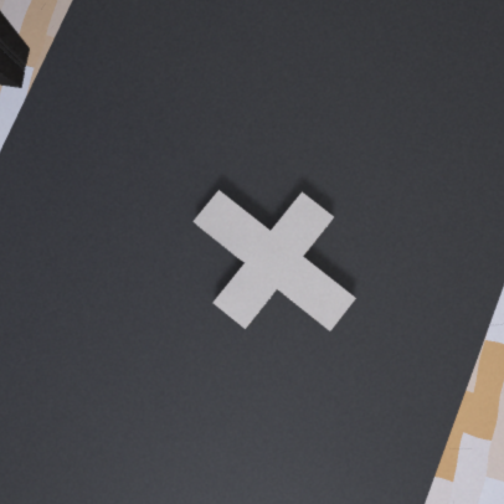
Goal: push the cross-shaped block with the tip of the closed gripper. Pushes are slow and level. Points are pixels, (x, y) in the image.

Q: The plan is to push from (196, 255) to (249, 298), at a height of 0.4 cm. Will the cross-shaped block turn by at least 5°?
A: Yes
